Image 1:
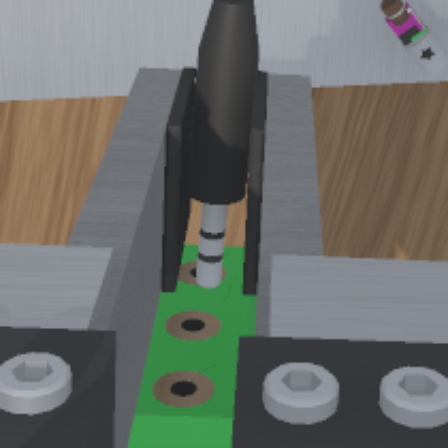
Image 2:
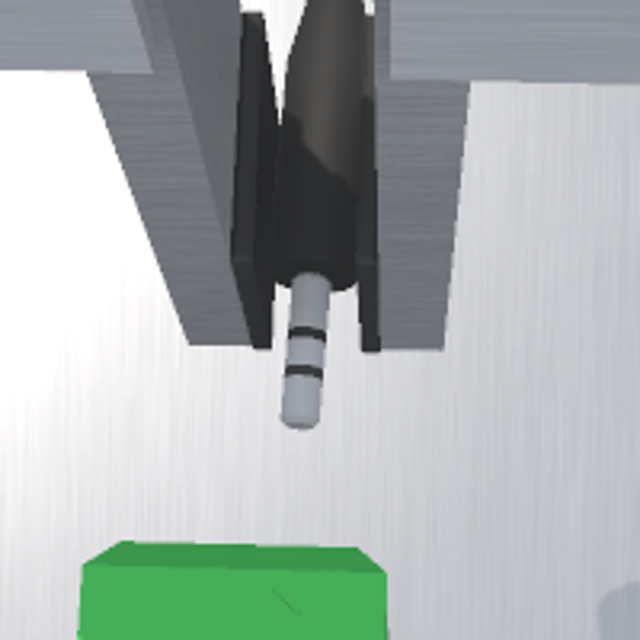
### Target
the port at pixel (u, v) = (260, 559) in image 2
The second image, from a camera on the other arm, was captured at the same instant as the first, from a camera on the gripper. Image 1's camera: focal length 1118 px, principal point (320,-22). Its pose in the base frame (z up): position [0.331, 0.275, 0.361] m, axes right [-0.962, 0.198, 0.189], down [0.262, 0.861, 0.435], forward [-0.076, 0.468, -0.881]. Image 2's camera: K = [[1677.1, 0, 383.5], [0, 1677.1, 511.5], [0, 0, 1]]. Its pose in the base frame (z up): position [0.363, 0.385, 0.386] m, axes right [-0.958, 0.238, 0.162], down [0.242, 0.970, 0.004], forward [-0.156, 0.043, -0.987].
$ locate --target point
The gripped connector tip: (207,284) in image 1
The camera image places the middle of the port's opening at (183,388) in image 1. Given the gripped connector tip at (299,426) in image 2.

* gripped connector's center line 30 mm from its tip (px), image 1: (226,82)
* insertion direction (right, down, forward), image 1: [-0.06, 0.97, 0.22]
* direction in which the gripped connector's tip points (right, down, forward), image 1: [-0.11, 0.97, 0.22]
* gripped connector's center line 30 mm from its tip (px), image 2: (326,114)
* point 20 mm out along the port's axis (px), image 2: (270,332)
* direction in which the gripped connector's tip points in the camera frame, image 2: [-0.07, 0.97, -0.21]
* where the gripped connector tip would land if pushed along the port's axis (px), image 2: (293,571)
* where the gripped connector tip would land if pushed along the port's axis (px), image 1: (204,367)
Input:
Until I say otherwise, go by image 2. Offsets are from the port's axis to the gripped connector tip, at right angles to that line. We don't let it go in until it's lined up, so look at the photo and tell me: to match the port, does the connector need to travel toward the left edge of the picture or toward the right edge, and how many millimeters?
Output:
Toward the left edge, 3 mm
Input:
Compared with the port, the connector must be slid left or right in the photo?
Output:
Left
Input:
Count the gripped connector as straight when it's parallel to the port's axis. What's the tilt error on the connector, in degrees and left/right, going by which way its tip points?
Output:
2.5° left
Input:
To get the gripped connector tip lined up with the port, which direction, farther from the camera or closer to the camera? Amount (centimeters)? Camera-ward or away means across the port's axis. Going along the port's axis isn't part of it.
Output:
closer, 0.5 cm
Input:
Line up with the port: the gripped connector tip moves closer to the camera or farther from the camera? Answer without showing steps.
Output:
closer
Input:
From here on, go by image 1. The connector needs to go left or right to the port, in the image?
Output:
Left
